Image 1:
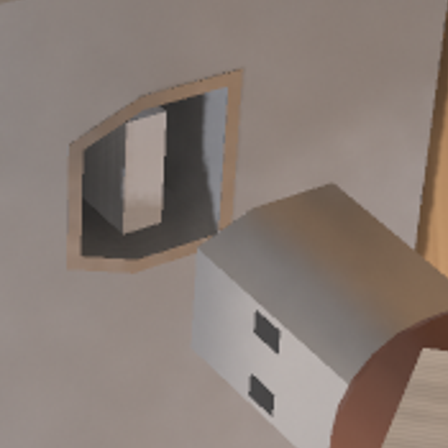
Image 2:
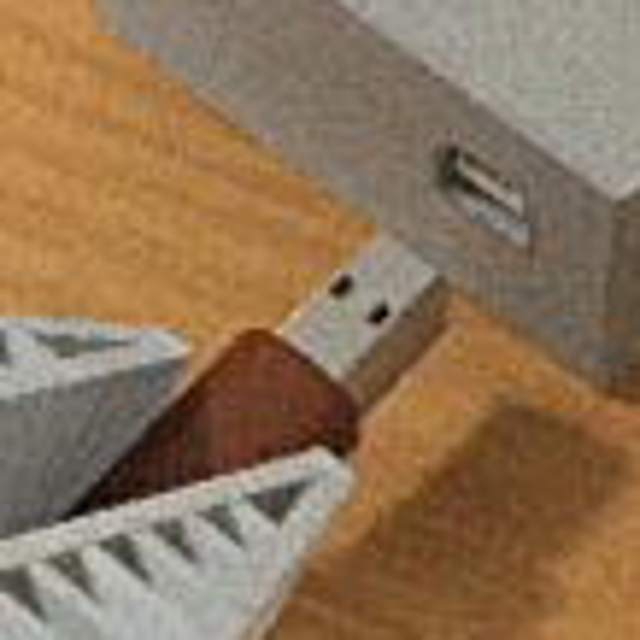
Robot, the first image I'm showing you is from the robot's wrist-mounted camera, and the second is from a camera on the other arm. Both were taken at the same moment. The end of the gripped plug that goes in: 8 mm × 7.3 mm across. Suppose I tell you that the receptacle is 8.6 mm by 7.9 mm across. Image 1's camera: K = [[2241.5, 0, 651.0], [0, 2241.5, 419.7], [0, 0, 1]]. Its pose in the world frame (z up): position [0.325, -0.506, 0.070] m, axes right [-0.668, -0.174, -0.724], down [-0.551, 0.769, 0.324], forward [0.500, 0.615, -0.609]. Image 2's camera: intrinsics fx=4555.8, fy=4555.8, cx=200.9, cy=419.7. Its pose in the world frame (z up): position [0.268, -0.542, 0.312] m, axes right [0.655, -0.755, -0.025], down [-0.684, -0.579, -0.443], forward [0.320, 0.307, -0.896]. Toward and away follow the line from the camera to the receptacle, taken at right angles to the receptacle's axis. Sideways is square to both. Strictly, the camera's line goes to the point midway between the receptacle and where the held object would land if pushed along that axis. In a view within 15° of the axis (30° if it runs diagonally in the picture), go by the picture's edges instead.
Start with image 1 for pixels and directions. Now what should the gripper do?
It's lined up and straight, so guide it straight in.
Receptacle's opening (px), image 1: [153, 182]
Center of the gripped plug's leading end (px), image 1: [258, 272]
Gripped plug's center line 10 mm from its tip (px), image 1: [390, 390]
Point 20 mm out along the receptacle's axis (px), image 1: [409, 411]
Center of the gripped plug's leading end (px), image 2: [410, 271]
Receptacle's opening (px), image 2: [483, 193]
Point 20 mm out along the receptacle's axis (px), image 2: [308, 378]
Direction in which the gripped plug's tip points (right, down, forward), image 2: [0.65, -0.68, 0.32]
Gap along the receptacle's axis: 8 mm
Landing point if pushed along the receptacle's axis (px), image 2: [483, 194]
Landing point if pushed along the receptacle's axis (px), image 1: [155, 180]
